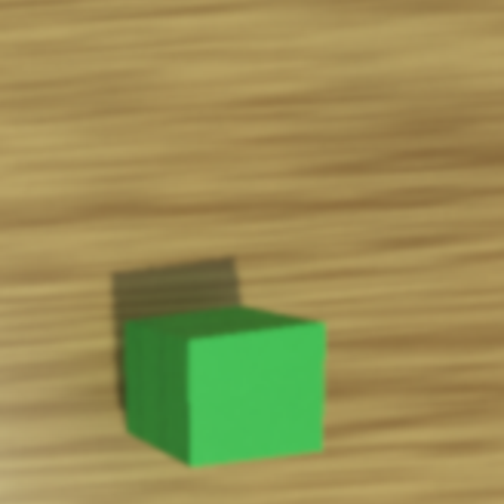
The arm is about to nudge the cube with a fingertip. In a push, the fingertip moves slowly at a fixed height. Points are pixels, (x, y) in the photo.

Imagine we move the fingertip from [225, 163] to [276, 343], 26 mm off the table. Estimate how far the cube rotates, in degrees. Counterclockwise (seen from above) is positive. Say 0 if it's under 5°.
-19
